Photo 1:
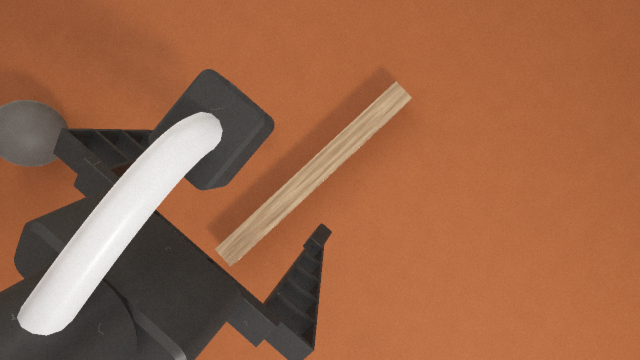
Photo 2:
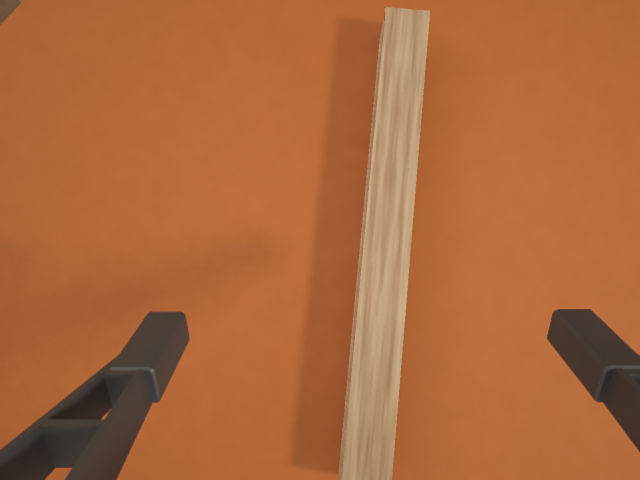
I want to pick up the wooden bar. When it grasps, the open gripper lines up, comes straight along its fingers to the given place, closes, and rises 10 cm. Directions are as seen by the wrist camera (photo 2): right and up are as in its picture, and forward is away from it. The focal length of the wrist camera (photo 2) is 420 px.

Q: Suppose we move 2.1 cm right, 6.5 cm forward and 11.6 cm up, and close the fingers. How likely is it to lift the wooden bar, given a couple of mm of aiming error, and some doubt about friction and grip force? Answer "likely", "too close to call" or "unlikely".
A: unlikely

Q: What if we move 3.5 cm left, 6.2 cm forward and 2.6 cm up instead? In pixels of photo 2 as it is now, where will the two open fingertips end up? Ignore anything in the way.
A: [151, 235] and [383, 233]

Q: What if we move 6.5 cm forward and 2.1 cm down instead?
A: [235, 344] and [465, 343]

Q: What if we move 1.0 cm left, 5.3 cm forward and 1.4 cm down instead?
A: [205, 333] and [450, 332]

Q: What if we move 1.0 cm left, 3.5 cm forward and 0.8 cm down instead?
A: [190, 329] and [466, 328]

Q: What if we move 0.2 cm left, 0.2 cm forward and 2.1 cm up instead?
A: [181, 249] and [536, 246]

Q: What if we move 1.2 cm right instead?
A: [232, 326] and [593, 324]

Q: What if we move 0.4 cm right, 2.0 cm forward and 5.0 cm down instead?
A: [219, 468] and [525, 468]

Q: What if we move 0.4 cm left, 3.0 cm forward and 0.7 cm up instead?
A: [204, 286] and [490, 284]
